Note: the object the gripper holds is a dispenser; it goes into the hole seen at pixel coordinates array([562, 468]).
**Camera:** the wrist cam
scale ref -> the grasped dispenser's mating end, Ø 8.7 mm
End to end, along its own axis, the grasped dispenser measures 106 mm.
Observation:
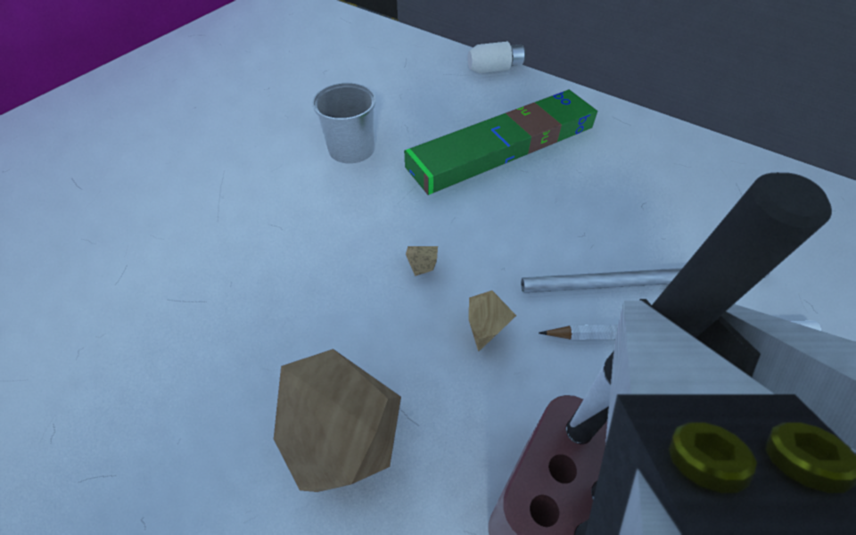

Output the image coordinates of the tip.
(572, 424)
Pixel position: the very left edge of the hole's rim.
(548, 468)
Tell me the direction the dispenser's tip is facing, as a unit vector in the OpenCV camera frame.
[0.00, 0.54, 0.84]
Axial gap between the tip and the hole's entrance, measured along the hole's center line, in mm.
21.1 mm
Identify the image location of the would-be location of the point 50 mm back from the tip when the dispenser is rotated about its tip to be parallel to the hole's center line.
(627, 350)
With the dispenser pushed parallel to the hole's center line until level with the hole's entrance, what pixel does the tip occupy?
(557, 444)
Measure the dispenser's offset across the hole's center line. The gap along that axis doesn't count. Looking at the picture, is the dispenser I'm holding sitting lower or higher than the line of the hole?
higher
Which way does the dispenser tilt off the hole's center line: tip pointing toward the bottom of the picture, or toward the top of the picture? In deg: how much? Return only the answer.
Up, 4 degrees
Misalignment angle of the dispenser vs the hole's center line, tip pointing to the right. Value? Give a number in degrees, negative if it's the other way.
0
